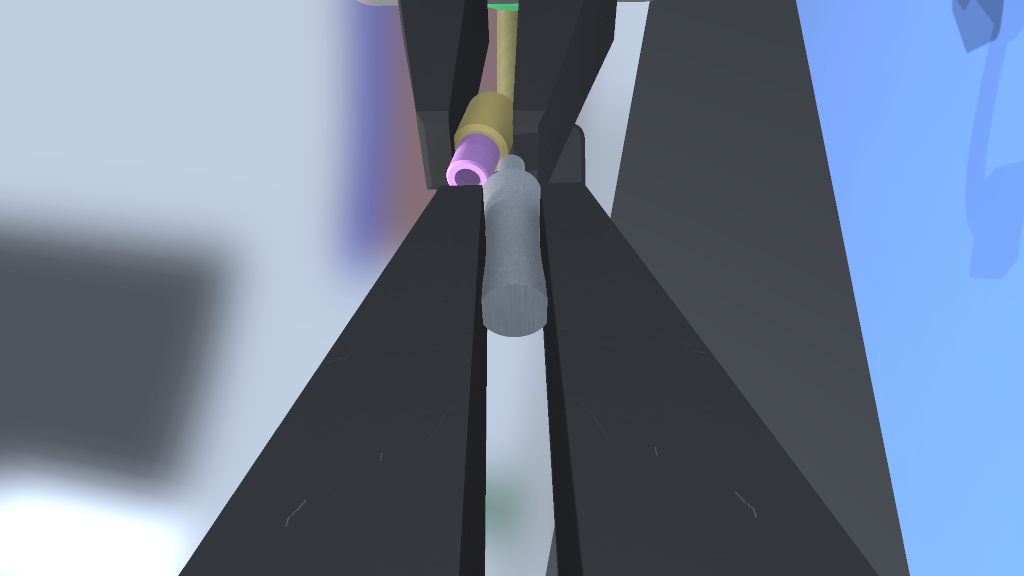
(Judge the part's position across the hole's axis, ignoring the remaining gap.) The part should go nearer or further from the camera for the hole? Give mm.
Further, 10.6 mm.
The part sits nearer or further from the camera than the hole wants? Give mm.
Nearer, 10.6 mm.
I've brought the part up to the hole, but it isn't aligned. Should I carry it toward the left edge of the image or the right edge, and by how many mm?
The left edge, 6.3 mm
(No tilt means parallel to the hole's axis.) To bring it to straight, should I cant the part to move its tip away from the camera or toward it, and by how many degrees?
Tip toward the camera, 6.4°
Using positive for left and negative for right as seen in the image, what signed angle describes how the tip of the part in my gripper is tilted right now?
10.0°
